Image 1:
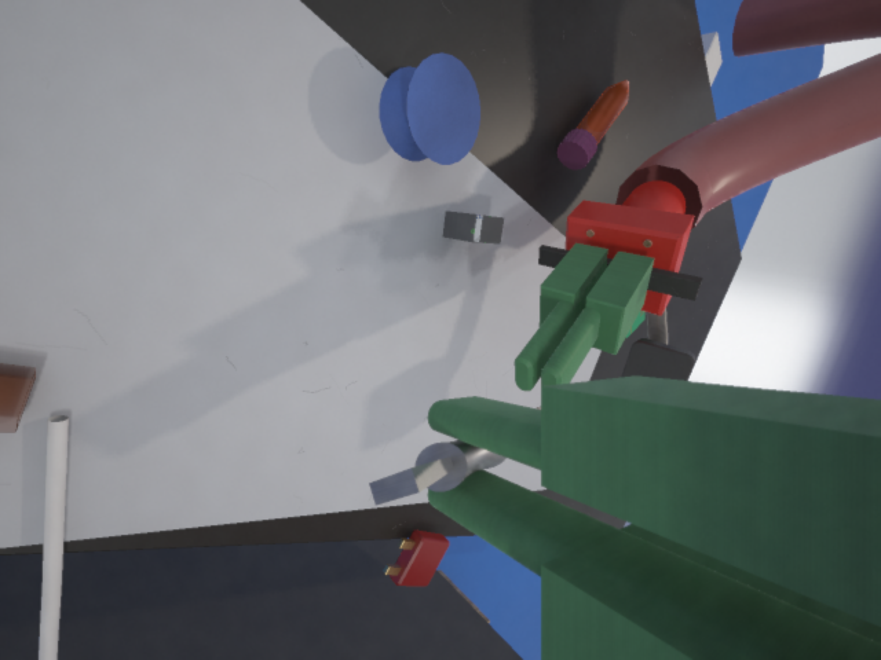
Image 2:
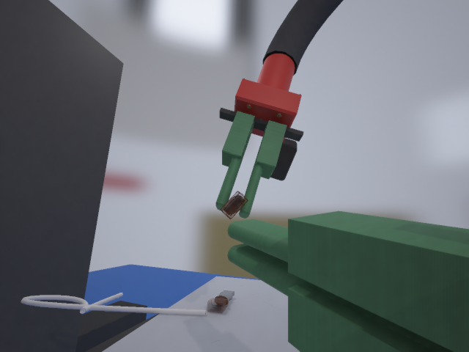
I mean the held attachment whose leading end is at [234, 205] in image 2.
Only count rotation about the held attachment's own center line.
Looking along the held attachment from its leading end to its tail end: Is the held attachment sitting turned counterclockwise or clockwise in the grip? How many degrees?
Clockwise, 25.5°

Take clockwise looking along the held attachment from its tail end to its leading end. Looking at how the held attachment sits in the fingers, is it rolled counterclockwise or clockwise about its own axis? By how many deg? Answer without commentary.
Counterclockwise, 25.5°
